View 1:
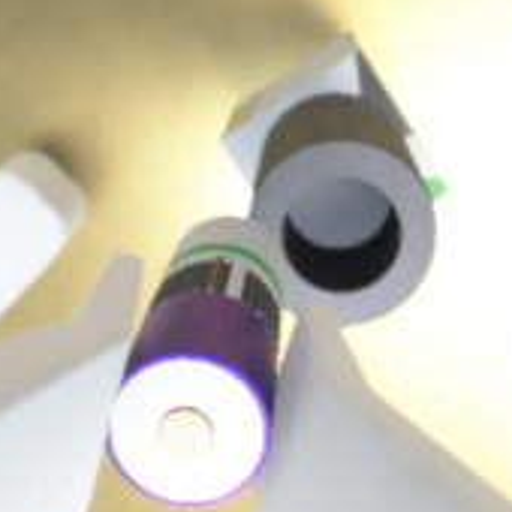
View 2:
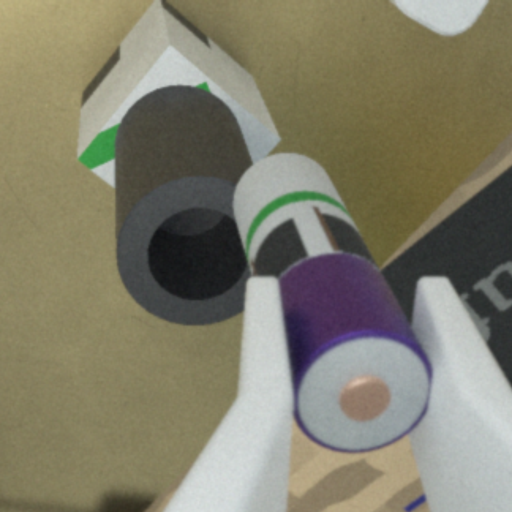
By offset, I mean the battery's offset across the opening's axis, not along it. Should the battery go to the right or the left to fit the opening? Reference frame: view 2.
It should go to the left.
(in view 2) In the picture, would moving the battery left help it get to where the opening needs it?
Yes
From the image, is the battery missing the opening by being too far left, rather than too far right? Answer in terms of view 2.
No
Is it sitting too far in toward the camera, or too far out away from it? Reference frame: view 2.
Too far in toward the camera
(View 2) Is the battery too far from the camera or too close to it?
Too close to the camera, by 5.7 mm.
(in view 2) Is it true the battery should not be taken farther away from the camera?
No
